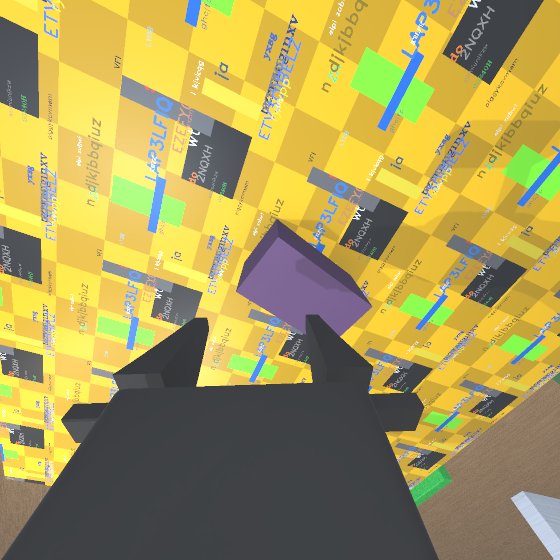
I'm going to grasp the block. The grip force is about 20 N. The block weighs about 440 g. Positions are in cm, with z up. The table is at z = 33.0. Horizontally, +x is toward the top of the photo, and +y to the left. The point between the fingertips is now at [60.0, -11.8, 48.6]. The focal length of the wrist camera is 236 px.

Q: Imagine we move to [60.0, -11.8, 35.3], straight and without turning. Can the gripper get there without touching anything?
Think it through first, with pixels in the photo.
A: Path of the gripper's tip: [257, 321] to [264, 243]
Height above the table: 15.6 cm to 2.3 cm
After 8.6 cm, a finger hits the block at [298, 256].
Answer: No.

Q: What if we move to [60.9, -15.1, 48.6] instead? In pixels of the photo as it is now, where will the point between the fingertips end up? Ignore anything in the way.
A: [321, 306]

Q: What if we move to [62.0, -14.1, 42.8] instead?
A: [293, 247]
